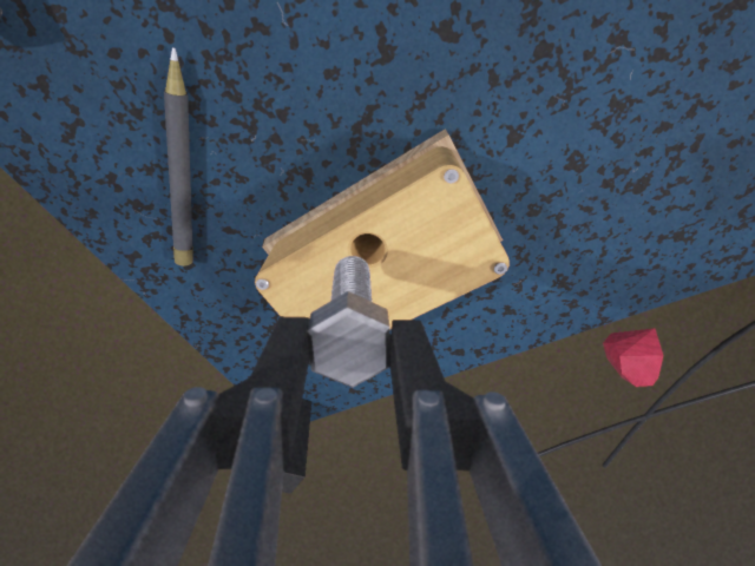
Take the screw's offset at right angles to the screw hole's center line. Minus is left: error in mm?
-5.5 mm

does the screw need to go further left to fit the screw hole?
no

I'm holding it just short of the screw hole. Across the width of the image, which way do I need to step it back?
To the right.

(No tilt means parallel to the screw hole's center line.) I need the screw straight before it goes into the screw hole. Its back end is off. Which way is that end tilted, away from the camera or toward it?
Toward the camera.

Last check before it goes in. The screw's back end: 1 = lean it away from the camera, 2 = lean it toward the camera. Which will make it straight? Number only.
1

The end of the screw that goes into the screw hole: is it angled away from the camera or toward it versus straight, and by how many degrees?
Away from the camera, 6°

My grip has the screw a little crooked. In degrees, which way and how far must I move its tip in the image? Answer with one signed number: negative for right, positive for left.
-3°
